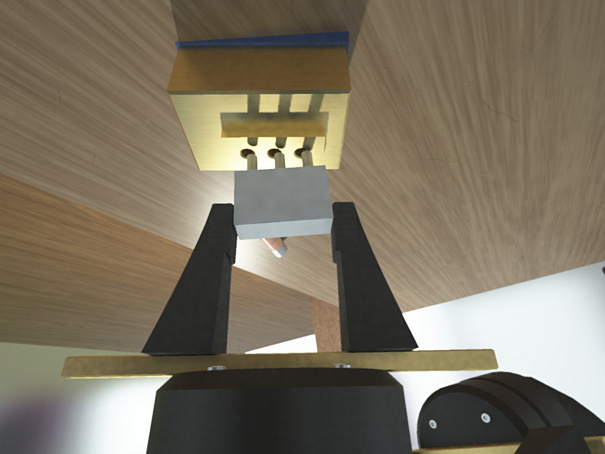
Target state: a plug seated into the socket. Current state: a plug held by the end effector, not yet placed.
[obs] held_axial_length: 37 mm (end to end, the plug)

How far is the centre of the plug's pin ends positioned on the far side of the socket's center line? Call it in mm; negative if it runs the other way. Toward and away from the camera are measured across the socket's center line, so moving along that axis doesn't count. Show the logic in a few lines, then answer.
Leading end at x=279, y=155, socket at x=274, y=153
Gap along the axis ≈ 2.3 mm
Pushed straight in, it lands at x=279, y=152
Its miss has a component of 2.0 px towards the camera
Scale that way ≈ 1.57 px/mm
Offset = 2.0 / 1.57 = 1.3 mm
Final answer: -1.3

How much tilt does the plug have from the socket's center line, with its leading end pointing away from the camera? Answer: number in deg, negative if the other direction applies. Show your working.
Leading end at x=279, y=155
30 mm back along its center line: x=283, y=214
If it were straight, that would be at x=278, y=213
The difference has a component of 1.1 px away from the camera
At about 1.36 px/mm, that's 1.1 / 1.36 = 0.8 mm
Its rear end leans asin(0.8 / 30) = 2° that way, so its leading end points towards the camera
Final answer: -2

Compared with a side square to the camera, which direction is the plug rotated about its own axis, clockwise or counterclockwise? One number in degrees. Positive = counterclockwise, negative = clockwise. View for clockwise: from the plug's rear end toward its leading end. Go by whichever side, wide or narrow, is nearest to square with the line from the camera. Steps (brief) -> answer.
Across its leading end, its midline runs from x=247, y=157 to x=311, y=153
Square to the camera, that would run from x=247, y=157 to x=311, y=153
So it's rolled about 0°
Final answer: 0

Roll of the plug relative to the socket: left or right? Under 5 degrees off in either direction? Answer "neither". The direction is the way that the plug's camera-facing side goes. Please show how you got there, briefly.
Across its leading end, its midline runs from x=247, y=157 to x=311, y=153
Matched to the socket, that would run from x=247, y=157 to x=311, y=153
So it's rolled about 0°
Final answer: neither

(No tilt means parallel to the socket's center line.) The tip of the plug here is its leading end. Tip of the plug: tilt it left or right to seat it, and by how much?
Right by 4°
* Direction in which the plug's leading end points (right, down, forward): [-0.09, -0.88, 0.47]
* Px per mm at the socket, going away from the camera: 1.6
